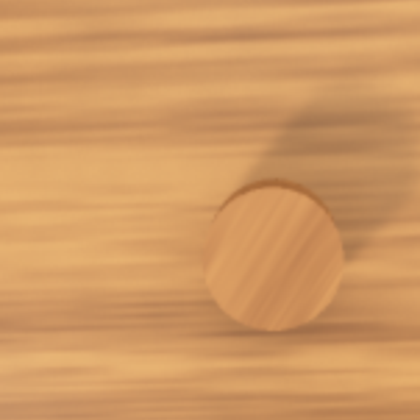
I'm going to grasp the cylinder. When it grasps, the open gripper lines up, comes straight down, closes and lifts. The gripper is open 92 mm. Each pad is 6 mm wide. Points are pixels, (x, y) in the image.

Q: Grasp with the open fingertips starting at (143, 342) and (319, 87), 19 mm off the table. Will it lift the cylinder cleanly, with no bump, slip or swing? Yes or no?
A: No
